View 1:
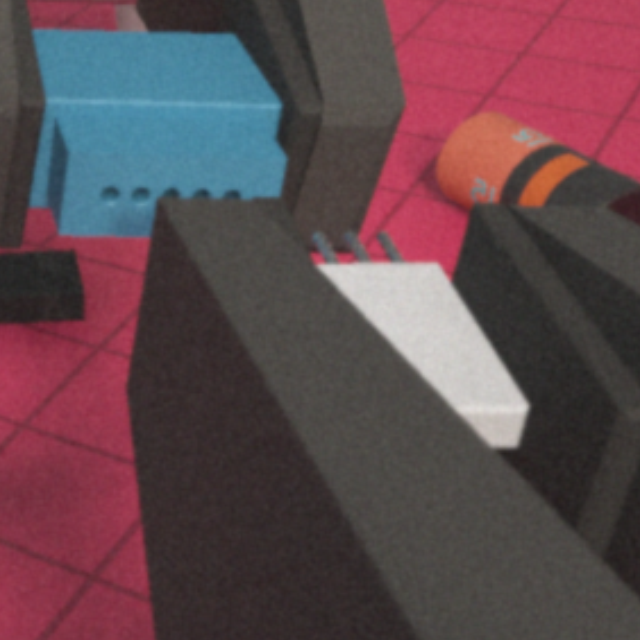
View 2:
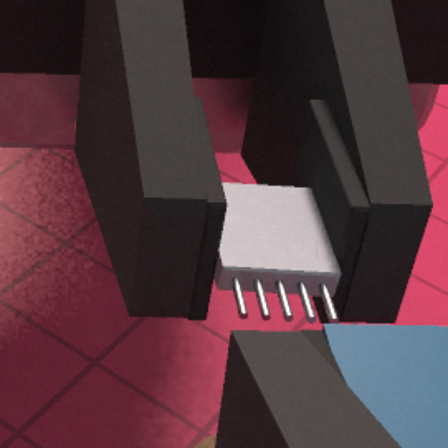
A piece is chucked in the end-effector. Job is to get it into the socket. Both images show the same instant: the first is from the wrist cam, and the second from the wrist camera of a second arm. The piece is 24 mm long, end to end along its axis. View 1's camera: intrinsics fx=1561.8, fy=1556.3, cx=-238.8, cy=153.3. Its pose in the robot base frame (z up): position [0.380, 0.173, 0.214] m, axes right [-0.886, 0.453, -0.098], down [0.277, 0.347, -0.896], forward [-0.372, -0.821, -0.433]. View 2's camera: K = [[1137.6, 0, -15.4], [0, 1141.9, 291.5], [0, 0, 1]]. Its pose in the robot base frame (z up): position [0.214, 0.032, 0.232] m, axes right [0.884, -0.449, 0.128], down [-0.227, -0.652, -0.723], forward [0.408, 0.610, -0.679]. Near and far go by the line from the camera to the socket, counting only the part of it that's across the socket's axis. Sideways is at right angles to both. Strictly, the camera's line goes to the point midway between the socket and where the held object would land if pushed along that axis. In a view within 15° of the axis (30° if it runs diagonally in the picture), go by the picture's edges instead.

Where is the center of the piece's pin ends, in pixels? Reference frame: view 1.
(318, 237)

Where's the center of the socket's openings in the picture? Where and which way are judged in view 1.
(171, 197)

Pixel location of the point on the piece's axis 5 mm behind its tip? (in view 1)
(337, 271)

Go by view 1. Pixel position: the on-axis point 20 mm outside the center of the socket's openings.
(232, 326)

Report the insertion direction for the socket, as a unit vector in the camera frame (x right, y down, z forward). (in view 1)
[0.01, -0.45, 0.90]

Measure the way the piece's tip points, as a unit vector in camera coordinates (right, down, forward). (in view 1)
[0.02, -0.50, 0.87]

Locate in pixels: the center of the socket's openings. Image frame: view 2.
(400, 351)

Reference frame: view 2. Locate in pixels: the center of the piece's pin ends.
(289, 318)

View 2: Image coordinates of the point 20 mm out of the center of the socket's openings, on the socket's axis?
(358, 232)

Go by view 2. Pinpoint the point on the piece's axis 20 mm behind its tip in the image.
(259, 214)

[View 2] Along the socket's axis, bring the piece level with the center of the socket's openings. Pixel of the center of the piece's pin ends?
(298, 353)

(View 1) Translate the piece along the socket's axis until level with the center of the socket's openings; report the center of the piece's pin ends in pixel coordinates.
(299, 206)

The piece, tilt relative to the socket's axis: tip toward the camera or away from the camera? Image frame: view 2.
Toward

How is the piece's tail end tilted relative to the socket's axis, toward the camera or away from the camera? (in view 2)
Away

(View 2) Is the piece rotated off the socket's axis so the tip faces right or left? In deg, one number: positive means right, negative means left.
1

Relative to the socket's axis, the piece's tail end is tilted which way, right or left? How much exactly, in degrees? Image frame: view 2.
Left, 1°

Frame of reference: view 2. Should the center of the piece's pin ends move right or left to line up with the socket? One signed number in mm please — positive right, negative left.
10.1

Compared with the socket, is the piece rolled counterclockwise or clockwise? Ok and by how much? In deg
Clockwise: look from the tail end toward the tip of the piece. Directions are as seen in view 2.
Counterclockwise, 3°

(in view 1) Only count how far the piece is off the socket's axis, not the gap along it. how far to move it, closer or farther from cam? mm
closer, 6.3 mm

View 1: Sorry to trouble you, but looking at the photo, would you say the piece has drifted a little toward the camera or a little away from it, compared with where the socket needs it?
away
